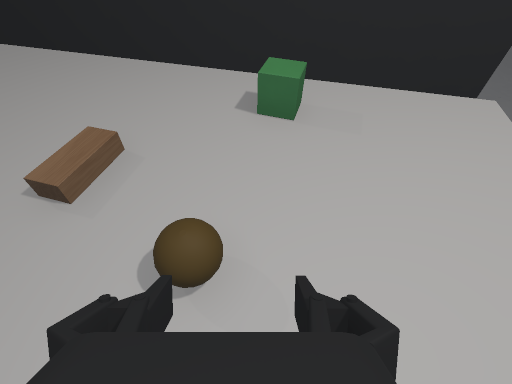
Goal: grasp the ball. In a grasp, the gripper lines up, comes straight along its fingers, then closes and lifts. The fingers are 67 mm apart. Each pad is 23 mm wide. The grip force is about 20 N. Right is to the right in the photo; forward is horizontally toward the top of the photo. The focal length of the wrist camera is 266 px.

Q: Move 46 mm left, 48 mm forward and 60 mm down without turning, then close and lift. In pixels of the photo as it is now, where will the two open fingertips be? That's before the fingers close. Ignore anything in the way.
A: [144, 265] and [225, 265]

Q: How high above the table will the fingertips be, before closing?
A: 31 mm

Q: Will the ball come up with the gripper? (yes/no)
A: yes
